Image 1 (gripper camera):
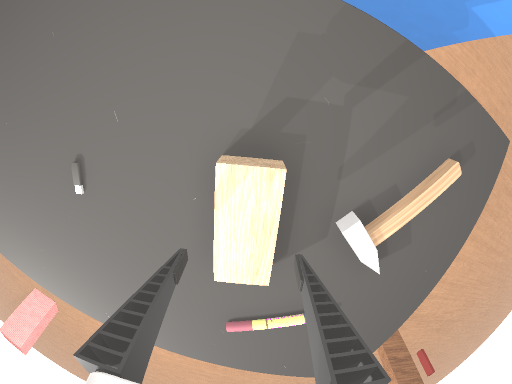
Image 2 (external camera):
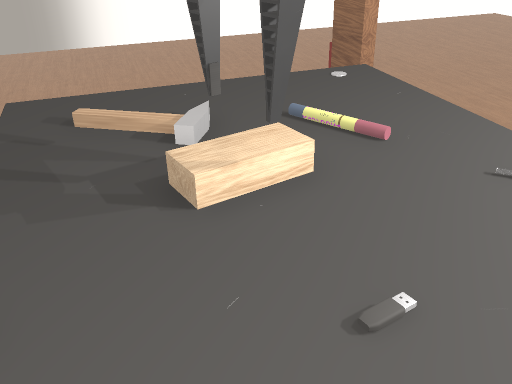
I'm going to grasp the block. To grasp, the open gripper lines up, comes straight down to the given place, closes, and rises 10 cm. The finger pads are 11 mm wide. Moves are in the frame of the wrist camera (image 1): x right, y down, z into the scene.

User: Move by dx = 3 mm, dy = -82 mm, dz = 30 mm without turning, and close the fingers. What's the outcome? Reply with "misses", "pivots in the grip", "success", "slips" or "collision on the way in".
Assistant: success
